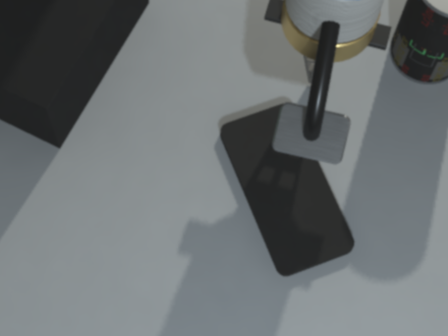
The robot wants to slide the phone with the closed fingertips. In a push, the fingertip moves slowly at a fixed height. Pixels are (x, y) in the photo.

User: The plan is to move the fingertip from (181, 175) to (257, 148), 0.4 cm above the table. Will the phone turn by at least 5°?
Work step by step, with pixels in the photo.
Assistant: In the photo, it goes mostly right.
The center of mass is at (285, 187).
The push's line passes above the center of mass.
Pushing right, above the center of mass, turns it clockwise.
Answer: Yes
